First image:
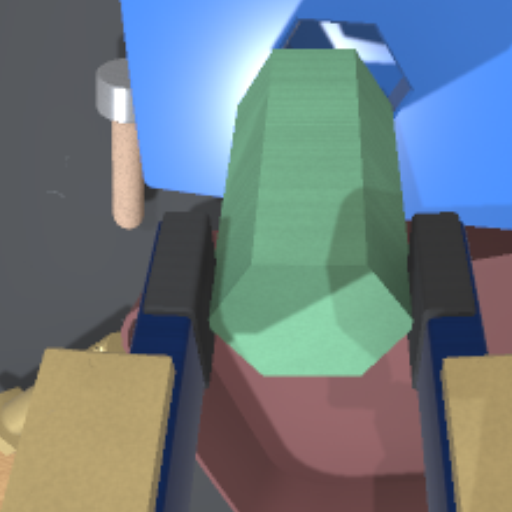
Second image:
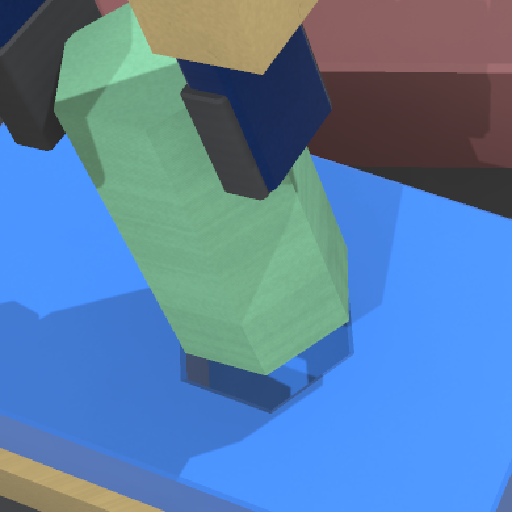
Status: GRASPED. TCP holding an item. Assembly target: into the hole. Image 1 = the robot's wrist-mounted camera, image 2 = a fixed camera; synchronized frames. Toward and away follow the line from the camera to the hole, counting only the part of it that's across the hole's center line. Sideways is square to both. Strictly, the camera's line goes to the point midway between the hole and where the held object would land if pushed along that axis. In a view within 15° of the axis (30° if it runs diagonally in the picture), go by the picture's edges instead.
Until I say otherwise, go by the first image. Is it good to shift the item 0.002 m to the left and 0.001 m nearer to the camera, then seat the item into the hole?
No. That move goes the wrong way. Tilt the item's back end 14.4 degrees to the left and 2.9 degrees nearer to the camera, pivoting on its leading end. Shift the item 0.002 m to the right and 0.001 m nearer to the camera. Then guide it straight in.
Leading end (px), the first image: (314, 105)
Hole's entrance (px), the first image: (335, 84)
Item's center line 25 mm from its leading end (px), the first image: (313, 176)
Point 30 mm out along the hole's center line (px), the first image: (306, 146)
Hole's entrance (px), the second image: (264, 322)
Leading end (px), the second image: (268, 299)
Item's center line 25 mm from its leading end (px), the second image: (227, 211)
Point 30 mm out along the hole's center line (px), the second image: (235, 248)
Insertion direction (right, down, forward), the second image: [0.02, 0.55, 0.84]
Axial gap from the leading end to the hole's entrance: 0.011 m
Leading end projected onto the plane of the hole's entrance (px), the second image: (277, 325)
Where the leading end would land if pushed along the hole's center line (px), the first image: (325, 84)

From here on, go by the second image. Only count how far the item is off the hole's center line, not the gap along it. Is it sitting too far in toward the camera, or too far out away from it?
Too far in toward the camera
